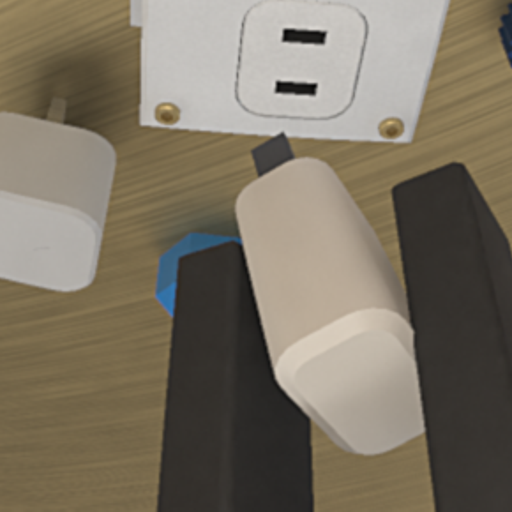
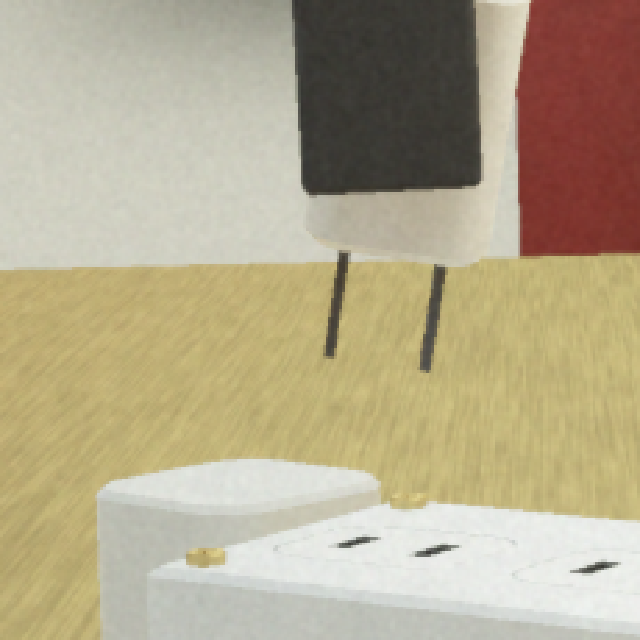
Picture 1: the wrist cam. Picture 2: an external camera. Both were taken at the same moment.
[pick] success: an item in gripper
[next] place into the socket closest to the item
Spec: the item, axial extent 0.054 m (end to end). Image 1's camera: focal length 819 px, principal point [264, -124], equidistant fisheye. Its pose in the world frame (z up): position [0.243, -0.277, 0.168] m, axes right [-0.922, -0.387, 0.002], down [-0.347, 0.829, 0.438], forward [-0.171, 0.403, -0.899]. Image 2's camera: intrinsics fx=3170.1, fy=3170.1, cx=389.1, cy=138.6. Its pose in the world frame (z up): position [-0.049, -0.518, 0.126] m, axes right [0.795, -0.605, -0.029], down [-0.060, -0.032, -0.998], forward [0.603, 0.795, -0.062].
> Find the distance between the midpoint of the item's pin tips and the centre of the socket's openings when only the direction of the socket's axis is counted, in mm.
24

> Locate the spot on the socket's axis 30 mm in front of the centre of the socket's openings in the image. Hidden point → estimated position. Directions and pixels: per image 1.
[306, 179]

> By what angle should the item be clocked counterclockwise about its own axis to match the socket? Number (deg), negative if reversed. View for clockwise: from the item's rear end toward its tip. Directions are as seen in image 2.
-34

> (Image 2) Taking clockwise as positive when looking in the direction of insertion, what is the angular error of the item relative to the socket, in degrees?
-34°

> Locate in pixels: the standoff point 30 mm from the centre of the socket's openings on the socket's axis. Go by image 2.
[388, 318]

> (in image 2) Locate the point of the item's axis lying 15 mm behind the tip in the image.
[393, 251]

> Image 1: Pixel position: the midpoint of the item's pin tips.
[287, 169]

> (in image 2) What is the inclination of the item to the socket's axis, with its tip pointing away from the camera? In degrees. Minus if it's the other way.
+16

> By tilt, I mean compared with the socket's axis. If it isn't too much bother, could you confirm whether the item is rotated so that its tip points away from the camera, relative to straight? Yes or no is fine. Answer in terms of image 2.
Yes

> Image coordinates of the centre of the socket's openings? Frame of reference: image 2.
[395, 546]

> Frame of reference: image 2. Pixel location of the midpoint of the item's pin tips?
[377, 356]

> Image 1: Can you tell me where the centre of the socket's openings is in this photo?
[300, 63]

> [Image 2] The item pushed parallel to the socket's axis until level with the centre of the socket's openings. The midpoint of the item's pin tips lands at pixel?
[382, 540]

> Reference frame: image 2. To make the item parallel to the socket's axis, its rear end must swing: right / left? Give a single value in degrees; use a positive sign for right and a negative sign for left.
-10

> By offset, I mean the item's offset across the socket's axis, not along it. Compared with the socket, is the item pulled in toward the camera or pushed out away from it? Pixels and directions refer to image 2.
Pushed out

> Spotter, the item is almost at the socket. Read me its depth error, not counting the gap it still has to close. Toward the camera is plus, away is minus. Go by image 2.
-4 mm

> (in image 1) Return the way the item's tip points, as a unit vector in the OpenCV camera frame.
[-0.15, -0.16, 0.97]

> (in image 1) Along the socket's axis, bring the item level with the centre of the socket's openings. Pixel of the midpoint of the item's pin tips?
[284, 77]

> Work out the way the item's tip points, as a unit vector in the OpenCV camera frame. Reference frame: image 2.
[-0.14, 0.93, 0.33]

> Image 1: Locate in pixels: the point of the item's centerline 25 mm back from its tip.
[319, 254]

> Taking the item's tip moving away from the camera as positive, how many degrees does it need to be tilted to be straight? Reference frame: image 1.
-16°
